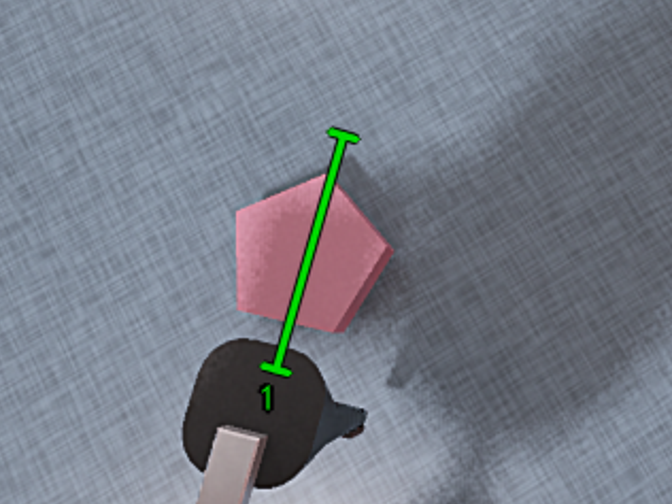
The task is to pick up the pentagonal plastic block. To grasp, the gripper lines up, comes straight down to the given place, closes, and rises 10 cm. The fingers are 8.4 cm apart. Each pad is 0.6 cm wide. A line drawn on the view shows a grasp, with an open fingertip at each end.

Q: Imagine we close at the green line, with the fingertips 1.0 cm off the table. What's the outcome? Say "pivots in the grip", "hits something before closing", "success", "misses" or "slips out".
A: success
